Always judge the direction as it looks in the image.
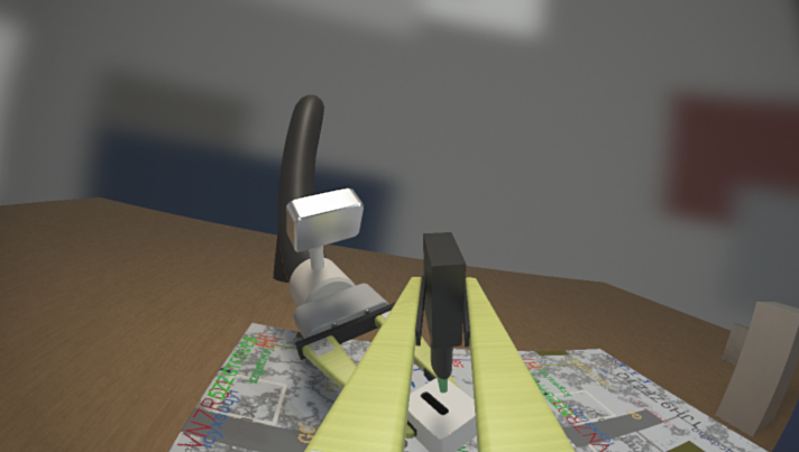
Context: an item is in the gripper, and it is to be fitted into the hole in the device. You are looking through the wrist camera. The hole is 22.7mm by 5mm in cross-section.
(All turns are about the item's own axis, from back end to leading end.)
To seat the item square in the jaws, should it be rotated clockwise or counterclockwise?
clockwise
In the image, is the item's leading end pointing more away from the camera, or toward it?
away
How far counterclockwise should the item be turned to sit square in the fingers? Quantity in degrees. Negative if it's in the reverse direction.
-10
